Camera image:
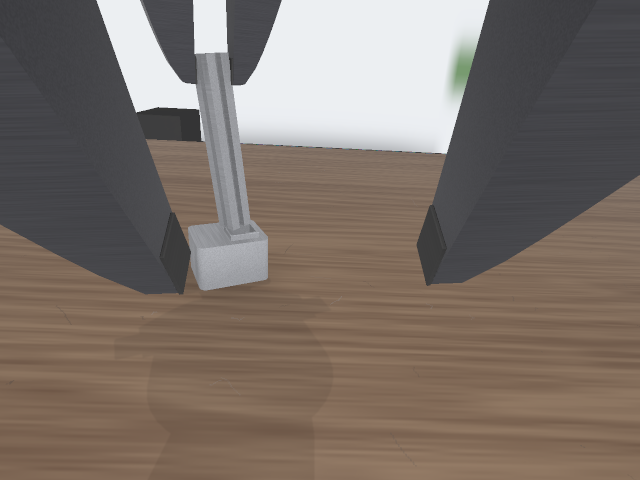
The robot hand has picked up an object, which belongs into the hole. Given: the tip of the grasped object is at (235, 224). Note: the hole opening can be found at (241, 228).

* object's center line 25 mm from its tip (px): (229, 189)
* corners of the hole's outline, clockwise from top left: (227, 226), (249, 223), (256, 231), (233, 234)
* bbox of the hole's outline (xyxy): [227, 223, 256, 234]
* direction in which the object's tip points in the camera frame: [0.04, 0.90, 0.44]
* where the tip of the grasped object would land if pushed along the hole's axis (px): (235, 230)
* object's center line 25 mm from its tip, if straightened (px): (234, 188)
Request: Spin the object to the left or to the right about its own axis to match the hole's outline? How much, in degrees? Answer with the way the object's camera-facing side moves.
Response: 23 degrees left
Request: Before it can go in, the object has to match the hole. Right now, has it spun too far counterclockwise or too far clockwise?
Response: counterclockwise
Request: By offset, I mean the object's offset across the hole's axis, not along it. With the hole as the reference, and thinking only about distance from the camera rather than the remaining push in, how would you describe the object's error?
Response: Closer to the camera than the target
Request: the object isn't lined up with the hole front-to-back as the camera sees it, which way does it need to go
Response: back, away from the camera
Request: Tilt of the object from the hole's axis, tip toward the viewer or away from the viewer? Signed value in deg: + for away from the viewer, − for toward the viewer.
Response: 2
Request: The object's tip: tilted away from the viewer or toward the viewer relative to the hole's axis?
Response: away
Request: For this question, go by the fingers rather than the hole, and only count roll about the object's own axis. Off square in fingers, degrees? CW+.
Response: -23°
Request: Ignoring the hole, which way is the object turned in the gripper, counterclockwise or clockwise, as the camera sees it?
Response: It's turned counterclockwise in the gripper.
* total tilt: 6 degrees
